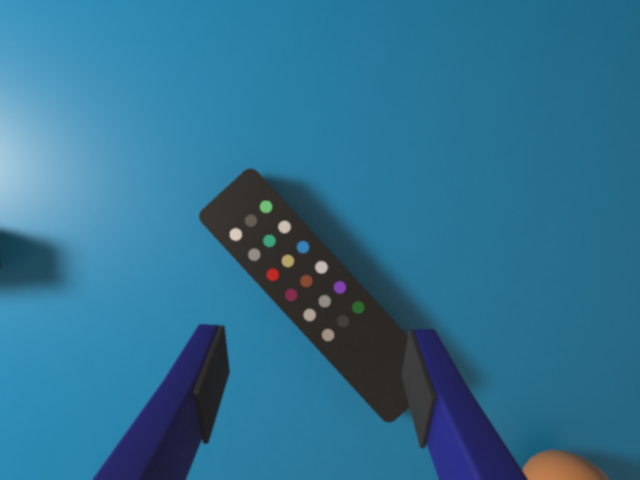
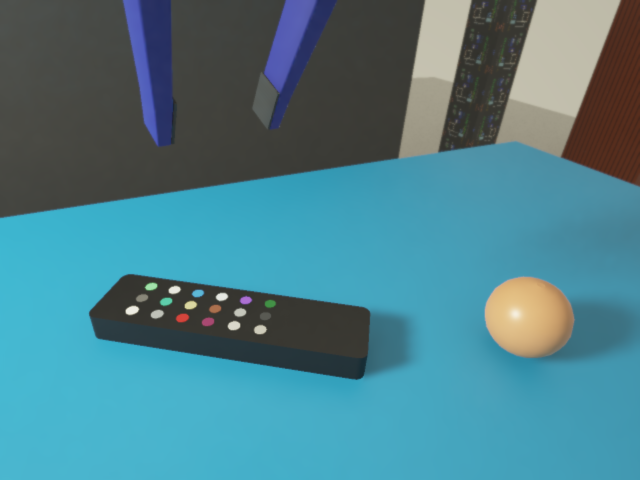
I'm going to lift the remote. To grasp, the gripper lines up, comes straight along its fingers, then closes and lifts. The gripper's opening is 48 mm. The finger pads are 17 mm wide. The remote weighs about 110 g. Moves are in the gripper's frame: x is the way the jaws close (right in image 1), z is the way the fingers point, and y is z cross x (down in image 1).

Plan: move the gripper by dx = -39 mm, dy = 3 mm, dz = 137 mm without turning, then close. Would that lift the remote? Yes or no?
No

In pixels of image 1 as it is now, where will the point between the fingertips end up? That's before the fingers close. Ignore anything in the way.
[256, 194]

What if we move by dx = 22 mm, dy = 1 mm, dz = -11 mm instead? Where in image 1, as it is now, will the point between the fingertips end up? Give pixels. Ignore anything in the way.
[405, 385]

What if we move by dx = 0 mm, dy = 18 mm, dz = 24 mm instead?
[316, 341]

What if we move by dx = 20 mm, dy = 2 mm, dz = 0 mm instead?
[388, 357]

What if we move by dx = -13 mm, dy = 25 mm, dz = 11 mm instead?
[276, 384]
